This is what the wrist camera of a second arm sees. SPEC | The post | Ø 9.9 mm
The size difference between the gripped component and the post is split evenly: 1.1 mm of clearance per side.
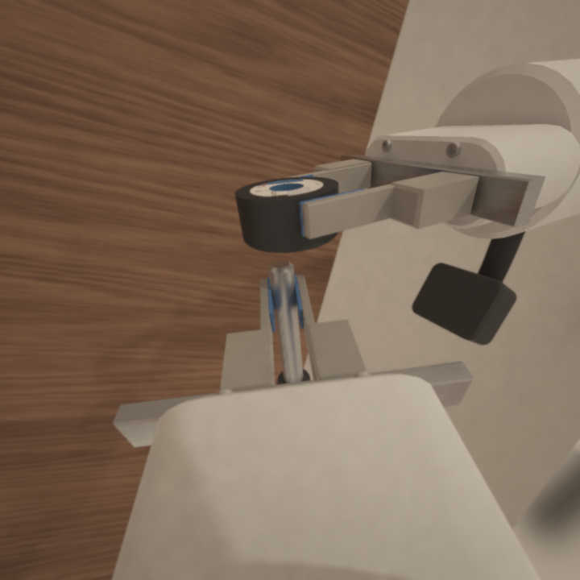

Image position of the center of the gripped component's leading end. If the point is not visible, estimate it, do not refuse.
(290, 234)
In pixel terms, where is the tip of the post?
(280, 263)
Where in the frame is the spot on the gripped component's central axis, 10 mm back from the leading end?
(288, 207)
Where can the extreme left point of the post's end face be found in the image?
(271, 264)
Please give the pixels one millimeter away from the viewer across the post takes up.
1.1
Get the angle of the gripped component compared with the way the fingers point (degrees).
89
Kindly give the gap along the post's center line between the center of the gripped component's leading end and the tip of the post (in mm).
10.9
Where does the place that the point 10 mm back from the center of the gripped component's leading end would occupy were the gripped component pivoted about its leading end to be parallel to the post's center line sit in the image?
(288, 207)
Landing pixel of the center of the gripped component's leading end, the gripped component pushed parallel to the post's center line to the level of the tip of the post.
(293, 260)
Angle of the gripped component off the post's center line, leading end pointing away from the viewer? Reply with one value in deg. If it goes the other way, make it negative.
0
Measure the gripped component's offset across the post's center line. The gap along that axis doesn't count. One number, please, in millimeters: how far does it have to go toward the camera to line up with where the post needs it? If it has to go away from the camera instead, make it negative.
+1.8 mm
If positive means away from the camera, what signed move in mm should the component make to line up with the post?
-1.8 mm
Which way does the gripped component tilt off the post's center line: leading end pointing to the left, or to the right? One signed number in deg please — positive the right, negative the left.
0
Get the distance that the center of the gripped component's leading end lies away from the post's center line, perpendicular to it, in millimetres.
5.4
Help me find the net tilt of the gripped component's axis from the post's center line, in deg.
0
